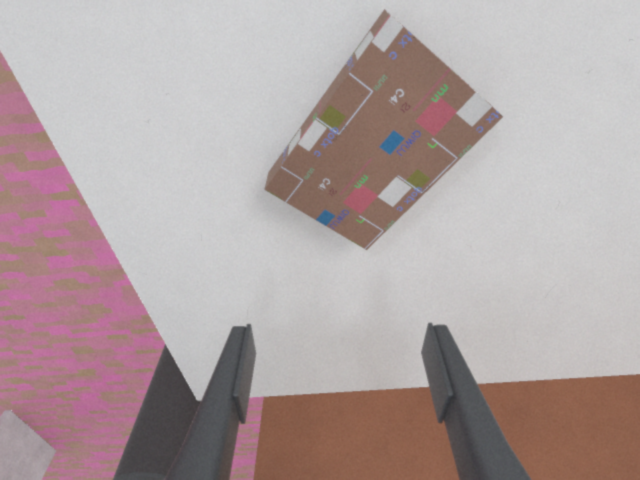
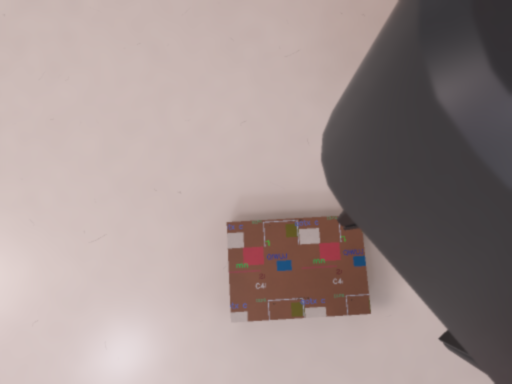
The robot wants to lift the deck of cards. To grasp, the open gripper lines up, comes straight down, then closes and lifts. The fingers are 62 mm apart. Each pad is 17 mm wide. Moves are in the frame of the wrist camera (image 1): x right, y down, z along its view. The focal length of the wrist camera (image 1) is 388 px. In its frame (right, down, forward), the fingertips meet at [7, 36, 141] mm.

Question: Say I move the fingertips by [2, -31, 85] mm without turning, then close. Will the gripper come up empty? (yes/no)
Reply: yes

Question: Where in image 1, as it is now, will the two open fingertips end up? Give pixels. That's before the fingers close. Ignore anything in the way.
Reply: [282, 248] and [389, 247]

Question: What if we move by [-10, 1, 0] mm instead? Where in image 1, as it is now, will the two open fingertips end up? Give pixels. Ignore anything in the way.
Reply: [225, 340] and [395, 339]

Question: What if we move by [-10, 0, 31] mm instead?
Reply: [242, 320] and [382, 320]

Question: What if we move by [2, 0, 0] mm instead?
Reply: [260, 338] and [430, 337]

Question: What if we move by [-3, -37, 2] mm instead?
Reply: [248, 236] and [415, 235]

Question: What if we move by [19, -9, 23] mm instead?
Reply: [307, 302] and [453, 301]

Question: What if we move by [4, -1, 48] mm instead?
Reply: [278, 311] and [405, 310]
